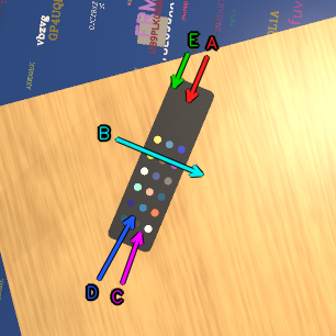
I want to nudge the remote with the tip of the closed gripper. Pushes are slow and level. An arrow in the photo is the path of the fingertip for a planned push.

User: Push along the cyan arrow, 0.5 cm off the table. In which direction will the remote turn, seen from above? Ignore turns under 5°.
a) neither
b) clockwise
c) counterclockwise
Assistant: b
